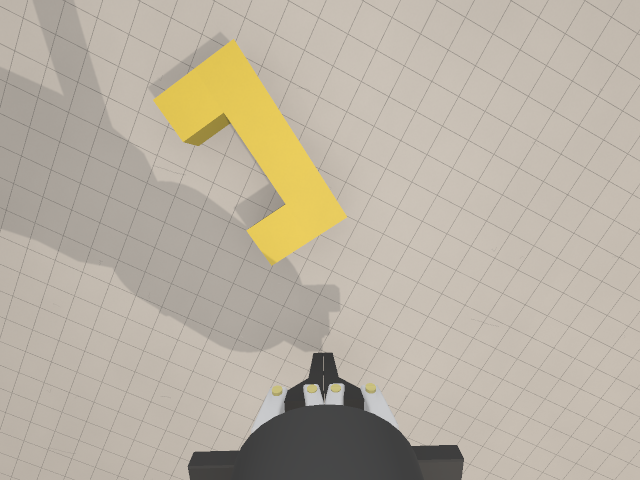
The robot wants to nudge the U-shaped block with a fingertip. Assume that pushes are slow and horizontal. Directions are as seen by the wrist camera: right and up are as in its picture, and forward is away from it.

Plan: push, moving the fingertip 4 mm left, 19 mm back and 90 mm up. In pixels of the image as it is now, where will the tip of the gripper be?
(315, 184)

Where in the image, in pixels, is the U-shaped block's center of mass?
(264, 157)

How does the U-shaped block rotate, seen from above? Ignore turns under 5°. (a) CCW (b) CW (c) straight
a

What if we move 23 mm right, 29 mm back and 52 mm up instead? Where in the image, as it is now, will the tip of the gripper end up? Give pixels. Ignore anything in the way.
(376, 269)

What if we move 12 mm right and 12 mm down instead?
(345, 383)

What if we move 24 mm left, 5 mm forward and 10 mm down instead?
(278, 376)

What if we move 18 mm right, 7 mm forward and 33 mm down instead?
(356, 415)
